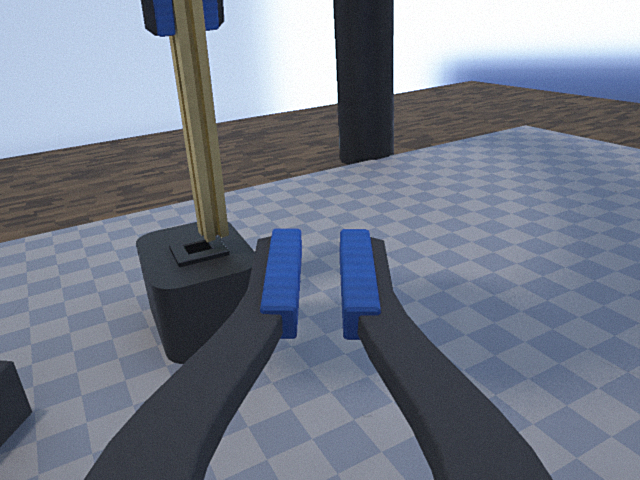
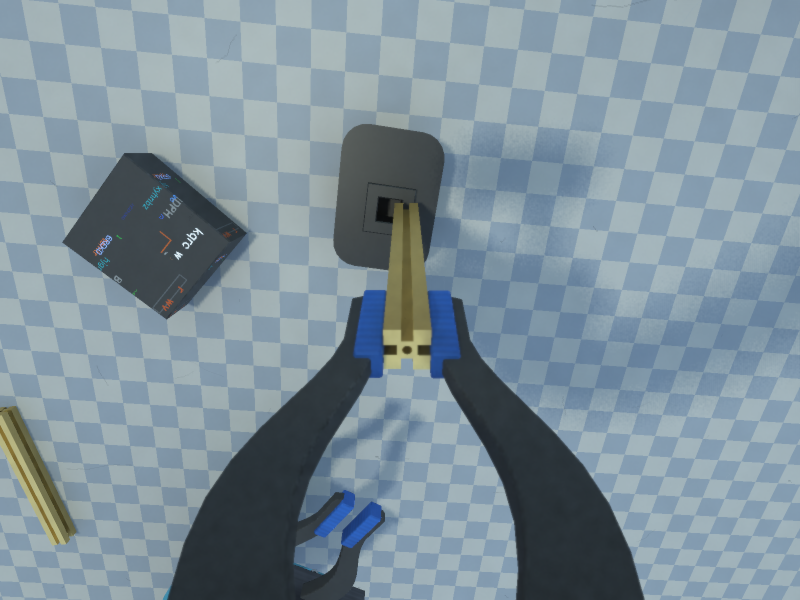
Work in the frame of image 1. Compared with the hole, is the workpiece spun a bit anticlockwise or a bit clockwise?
anticlockwise
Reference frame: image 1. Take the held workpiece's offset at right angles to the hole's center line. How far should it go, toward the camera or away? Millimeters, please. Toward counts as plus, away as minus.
+1 mm
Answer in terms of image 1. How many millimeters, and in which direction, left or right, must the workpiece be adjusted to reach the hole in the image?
7 mm, left
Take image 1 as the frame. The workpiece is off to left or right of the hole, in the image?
Right
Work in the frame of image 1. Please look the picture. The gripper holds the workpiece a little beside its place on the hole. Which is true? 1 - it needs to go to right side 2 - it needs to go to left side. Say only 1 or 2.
2
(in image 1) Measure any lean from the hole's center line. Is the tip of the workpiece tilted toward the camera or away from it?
away
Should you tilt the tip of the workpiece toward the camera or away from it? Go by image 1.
toward
